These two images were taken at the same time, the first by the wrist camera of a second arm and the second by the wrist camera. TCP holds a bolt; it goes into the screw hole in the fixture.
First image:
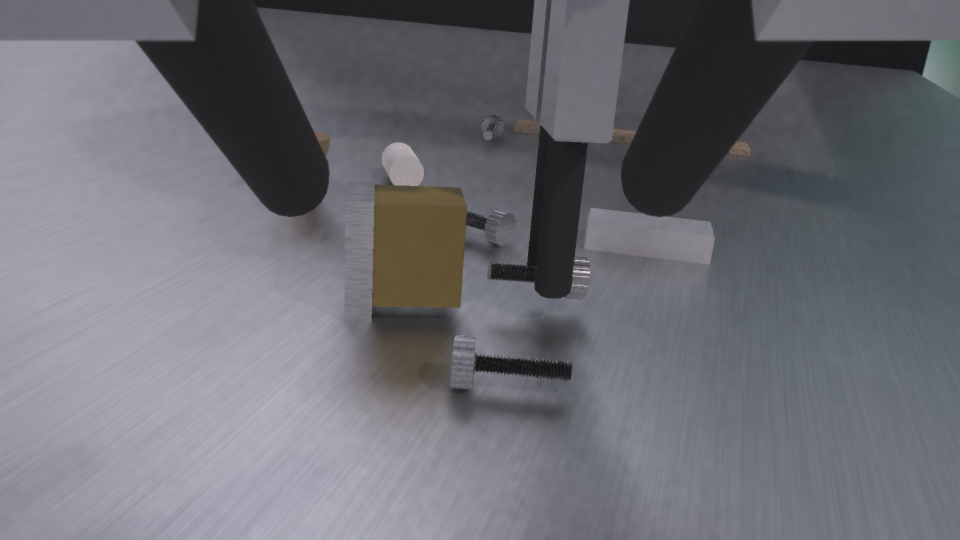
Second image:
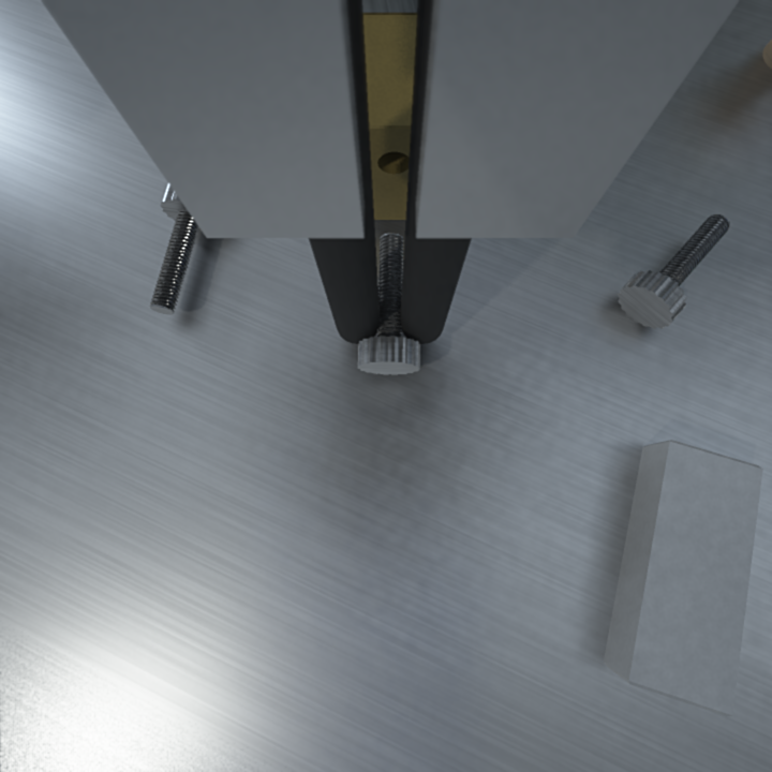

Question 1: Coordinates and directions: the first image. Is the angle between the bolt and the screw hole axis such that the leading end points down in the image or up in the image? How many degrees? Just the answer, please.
Up, 3.1°
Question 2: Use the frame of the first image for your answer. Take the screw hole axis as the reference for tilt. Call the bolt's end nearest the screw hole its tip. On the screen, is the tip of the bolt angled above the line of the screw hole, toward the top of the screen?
Yes
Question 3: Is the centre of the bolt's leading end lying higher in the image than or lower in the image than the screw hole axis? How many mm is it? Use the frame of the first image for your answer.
Lower, 14.0 mm
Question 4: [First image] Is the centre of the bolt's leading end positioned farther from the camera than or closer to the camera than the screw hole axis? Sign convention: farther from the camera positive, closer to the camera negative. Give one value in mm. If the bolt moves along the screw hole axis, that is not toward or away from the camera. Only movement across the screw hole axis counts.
4.5
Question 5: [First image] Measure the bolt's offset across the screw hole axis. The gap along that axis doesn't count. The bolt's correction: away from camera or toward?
Toward the camera.
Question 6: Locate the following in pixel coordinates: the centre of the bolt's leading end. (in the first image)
[488, 271]
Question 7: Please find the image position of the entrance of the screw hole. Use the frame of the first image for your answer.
[461, 227]
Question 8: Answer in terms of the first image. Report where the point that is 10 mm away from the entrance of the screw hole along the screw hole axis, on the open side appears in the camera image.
[492, 228]
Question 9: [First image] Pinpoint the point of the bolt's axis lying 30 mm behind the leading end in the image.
[576, 277]
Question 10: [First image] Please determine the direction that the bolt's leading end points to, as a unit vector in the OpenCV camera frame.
[-0.99, -0.08, -0.12]
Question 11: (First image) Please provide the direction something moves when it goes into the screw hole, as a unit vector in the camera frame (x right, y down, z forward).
[-0.99, -0.02, -0.13]
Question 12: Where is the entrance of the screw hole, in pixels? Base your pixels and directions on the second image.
[394, 163]
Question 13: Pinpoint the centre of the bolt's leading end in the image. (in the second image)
[391, 238]
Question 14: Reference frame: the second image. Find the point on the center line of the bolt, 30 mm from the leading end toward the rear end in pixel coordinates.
[389, 358]
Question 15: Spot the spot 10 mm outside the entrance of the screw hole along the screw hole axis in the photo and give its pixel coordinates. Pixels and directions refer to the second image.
[394, 203]
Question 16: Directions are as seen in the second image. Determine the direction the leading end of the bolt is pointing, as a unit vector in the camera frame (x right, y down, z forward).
[0.02, -0.98, 0.20]
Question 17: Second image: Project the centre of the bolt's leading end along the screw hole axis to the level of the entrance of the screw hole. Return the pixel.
[391, 202]
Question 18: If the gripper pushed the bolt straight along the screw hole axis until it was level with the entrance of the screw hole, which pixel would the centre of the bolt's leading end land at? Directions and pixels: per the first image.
[458, 270]
